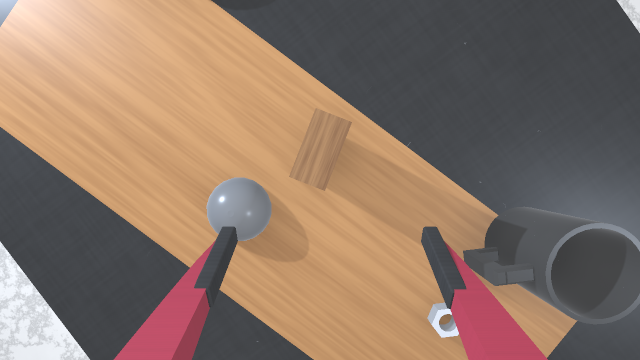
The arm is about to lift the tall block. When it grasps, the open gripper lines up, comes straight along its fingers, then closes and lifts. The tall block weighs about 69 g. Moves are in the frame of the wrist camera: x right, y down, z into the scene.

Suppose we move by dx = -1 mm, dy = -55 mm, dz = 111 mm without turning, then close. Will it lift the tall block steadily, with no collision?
Yes

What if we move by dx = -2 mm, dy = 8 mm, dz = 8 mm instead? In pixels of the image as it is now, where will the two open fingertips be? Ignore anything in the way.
[236, 252] and [409, 252]

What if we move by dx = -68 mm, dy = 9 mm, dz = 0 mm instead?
[50, 257] and [232, 257]
